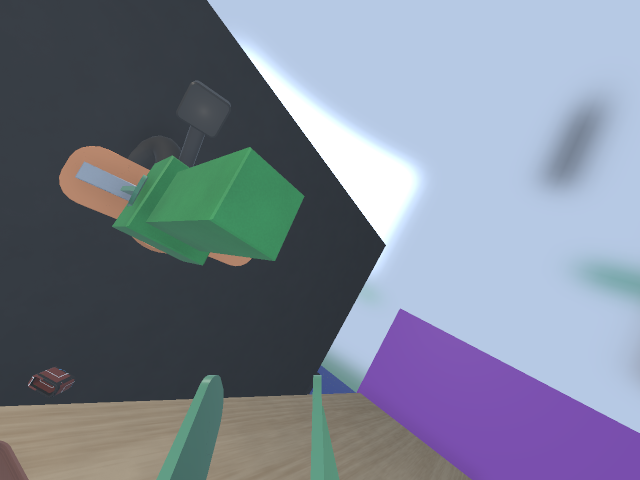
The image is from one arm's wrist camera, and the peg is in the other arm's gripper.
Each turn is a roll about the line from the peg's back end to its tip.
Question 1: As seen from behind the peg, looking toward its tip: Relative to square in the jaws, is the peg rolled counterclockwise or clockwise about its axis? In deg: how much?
counterclockwise, 4 degrees

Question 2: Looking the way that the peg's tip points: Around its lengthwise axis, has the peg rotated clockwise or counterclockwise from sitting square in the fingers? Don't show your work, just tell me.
counterclockwise

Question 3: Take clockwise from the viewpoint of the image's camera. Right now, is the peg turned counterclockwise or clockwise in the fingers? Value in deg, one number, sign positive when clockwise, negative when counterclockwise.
4

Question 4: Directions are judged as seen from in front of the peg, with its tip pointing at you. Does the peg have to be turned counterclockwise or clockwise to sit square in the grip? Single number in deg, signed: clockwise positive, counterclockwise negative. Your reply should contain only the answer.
-4

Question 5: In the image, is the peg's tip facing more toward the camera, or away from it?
toward
